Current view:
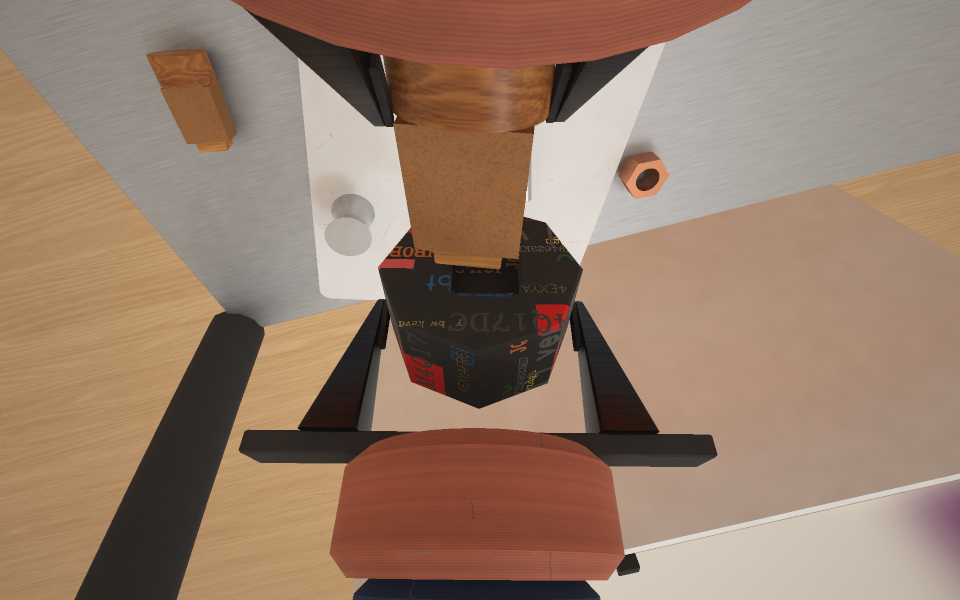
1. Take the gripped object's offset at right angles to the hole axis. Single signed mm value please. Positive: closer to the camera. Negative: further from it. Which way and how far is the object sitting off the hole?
-1.7
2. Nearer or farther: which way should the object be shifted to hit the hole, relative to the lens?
Nearer
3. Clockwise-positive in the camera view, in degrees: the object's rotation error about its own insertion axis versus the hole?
7°
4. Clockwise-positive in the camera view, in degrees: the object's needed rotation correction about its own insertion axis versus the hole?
-7°
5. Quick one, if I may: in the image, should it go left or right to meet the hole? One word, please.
right
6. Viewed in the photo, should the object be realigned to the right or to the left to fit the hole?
Right
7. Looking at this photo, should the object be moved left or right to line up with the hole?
It should be moved right.
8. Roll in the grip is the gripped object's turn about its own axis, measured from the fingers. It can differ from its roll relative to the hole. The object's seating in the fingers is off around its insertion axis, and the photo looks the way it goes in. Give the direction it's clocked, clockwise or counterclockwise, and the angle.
clockwise, 11°
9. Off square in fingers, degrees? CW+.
+11°
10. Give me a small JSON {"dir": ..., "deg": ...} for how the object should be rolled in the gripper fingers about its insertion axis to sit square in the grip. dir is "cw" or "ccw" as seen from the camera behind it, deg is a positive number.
{"dir": "ccw", "deg": 11}
